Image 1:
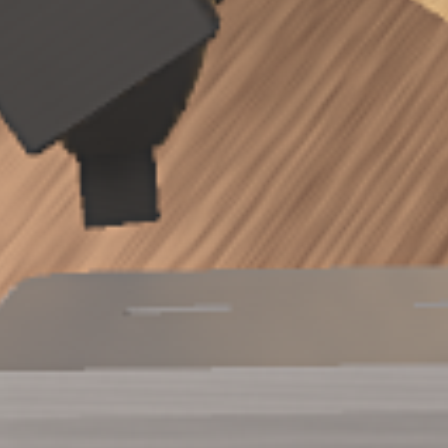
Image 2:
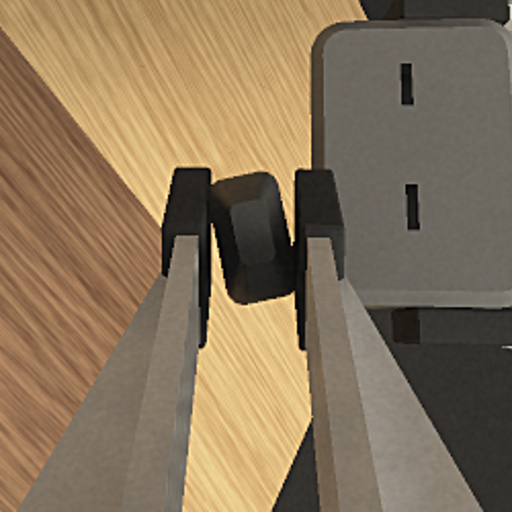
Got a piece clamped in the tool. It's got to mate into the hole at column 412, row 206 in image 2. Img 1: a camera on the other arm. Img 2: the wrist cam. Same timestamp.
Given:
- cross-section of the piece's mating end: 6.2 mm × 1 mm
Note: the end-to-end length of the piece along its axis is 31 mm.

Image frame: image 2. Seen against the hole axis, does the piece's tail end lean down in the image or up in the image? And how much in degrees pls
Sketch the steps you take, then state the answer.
Tip at [252, 243]
30 mm back along its center line: [252, 232]
If it were straight, that would be at [229, 220]
The difference has a component of 12.3 px down in the image
At about 8.16 px/mm, that's 12.3 / 8.16 = 1.5 mm
Its tail end leans asin(1.5 / 30) = 3° that way, so its tip points up in the image
Answer: 3 degrees down

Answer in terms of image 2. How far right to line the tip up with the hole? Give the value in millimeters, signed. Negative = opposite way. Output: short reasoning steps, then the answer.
Tip at [252, 243], hole at [412, 206]
Gap along the axis ≈ 1.6 mm
Pushed straight in, it lands at [253, 244]
Its miss has a component of 160.5 px left
Scale that way ≈ 6.46 px/mm
Offset = 160.5 / 6.46 = 24.8 mm
Answer: +24.8

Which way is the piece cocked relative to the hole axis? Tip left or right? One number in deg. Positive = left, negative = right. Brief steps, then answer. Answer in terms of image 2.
Tip at [252, 243]
30 mm back along its center line: [252, 232]
If it were straight, that would be at [229, 220]
The difference has a component of 22.8 px right
At about 7.97 px/mm, that's 22.8 / 7.97 = 2.9 mm
Its tail end leans asin(2.9 / 30) = 6° that way, so its tip points left
Answer: +6

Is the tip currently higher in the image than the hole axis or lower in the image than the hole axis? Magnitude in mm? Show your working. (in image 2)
Tip at [252, 243], hole at [412, 206]
Gap along the axis ≈ 1.6 mm
Pushed straight in, it lands at [253, 244]
Its miss has a component of 35.4 px down in the image
Scale that way ≈ 6.52 px/mm
Offset = 35.4 / 6.52 = 5.4 mm
Answer: 5.4 mm lower

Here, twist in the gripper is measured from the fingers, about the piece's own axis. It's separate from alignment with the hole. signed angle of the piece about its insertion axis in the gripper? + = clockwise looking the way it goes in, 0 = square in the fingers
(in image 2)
-13°

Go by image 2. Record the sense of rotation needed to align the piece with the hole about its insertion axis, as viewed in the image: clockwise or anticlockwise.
clockwise
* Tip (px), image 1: [121, 223]
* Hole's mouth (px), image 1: [178, 309]
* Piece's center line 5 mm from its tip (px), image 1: [116, 163]
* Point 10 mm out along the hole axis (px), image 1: [174, 162]
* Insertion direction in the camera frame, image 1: [0.02, 1.00, 0.08]
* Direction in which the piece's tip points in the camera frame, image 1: [0.07, 0.98, 0.17]
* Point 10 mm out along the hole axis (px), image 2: [417, 197]
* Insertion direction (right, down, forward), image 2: [0.14, 0.32, 0.94]
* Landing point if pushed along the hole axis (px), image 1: [122, 243]
